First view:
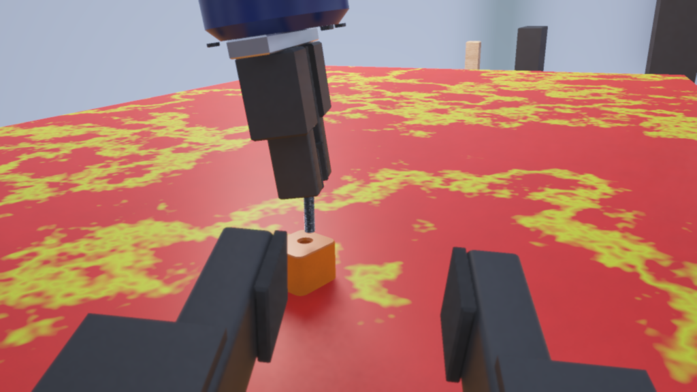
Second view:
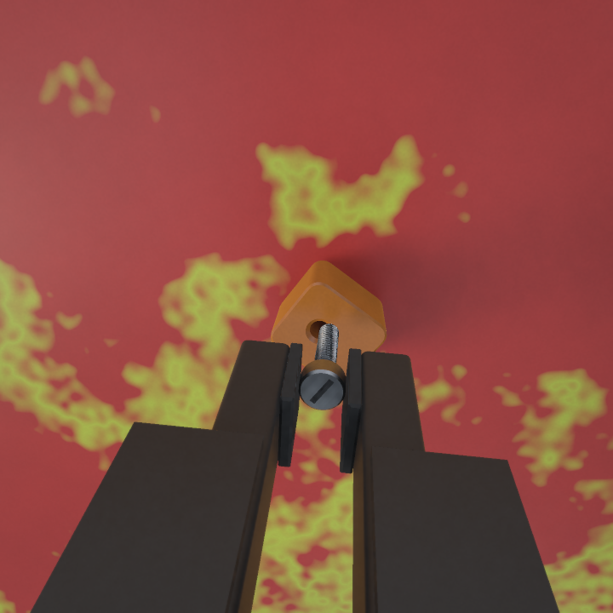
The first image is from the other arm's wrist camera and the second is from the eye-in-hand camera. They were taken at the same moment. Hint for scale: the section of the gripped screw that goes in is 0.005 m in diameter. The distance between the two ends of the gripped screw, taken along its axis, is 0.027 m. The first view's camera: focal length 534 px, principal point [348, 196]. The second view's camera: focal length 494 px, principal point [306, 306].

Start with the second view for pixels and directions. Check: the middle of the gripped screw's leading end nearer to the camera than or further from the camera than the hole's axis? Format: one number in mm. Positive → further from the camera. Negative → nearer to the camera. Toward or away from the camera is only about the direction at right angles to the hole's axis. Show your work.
The second view: tip at [329, 331], hole at [319, 331]
The first view: tip at [309, 231], hole at [305, 240]
Let g be the gap along the axis, d the offset away from the second view's camera, and s the offset to the right in the second view
s ≈ 2.4 mm
In the second view it looks -0.2 mm out along the axis: 0.44 g + 0.9 d - 0.02 s = -0.2
In the first view it looks 3.9 mm out along the axis: 0.92 g + 0.09 d - 0.39 s = 3.9
Solving: g = 5.5 mm, d = -2.9 mm
Answer: -2.9
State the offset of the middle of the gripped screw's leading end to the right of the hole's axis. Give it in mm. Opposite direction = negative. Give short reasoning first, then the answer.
Tip at [329, 331], hole at [319, 331]
Gap along the axis ≈ 5.6 mm
Pushed straight in, it lands at [329, 322]
Its miss has a component of 9.2 px to the right
Scale that way ≈ 3.83 px/mm
Offset = 9.2 / 3.83 = 2.4 mm
Answer: 2.4
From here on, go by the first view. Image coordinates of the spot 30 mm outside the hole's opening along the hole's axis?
[302, 177]
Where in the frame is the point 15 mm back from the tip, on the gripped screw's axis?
[308, 199]
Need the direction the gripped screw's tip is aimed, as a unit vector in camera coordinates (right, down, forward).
[0.01, 0.95, 0.31]
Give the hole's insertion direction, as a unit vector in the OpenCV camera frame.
[0.01, 0.95, 0.32]
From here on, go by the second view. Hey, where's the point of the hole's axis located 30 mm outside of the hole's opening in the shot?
[311, 395]
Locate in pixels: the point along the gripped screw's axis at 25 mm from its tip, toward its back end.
[322, 384]
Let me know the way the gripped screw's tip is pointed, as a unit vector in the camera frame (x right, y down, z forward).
[0.10, -0.38, 0.92]
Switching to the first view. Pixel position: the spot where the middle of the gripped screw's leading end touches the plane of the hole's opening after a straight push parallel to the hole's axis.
[310, 243]
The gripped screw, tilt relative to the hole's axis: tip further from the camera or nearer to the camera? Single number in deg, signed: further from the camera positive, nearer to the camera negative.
-1
